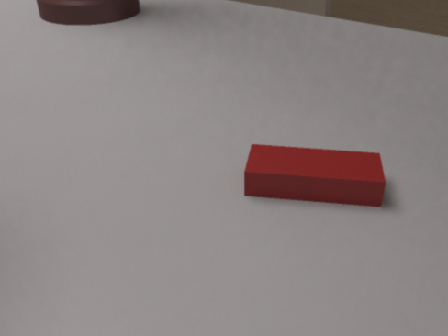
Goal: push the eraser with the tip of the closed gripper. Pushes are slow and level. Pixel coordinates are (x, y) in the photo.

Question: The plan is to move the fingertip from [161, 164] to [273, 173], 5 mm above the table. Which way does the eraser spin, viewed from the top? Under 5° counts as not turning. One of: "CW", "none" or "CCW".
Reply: none
